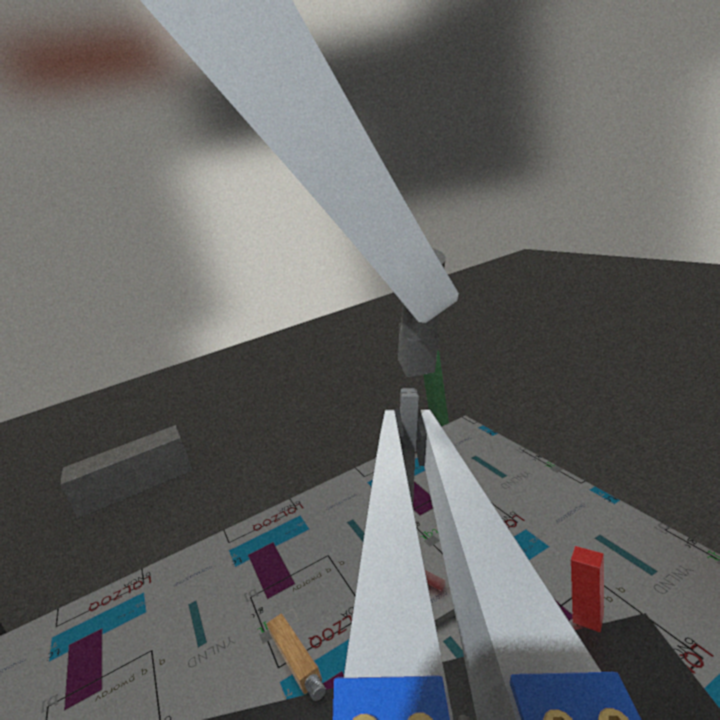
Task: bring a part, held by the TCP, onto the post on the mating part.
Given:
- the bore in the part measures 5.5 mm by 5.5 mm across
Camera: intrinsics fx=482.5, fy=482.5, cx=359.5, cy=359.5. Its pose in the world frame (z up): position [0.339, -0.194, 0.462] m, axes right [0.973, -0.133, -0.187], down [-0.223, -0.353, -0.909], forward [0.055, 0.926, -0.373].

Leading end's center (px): (416, 365)
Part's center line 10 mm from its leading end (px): (418, 341)
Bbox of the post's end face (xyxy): [402, 388, 416, 394]
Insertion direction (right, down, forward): [0.00, 0.92, 0.39]
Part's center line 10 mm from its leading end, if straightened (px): (417, 336)
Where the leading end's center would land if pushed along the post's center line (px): (414, 391)

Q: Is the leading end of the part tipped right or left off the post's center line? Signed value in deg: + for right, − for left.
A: -1.5

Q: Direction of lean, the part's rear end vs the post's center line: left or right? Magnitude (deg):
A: 1.5° right

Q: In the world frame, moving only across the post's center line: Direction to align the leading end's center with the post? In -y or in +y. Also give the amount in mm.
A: 0.6 mm +y

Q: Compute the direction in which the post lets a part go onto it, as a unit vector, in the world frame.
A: [-0.18, 0.04, -0.98]

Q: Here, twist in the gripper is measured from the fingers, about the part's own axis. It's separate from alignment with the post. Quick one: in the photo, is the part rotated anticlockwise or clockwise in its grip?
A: It's rotated anticlockwise in its grip.

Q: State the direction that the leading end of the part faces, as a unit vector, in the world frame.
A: [-0.12, 0.34, -0.93]

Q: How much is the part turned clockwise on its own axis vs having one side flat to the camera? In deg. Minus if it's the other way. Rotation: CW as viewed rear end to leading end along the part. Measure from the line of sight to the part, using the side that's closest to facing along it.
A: -22.0

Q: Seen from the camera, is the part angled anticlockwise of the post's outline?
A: Yes

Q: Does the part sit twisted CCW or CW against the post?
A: It sits twisted 12.5° CCW.

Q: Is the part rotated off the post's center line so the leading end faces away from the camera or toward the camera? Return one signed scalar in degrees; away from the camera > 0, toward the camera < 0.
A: 17.7

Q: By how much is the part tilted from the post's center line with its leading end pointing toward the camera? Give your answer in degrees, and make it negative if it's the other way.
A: -17.7
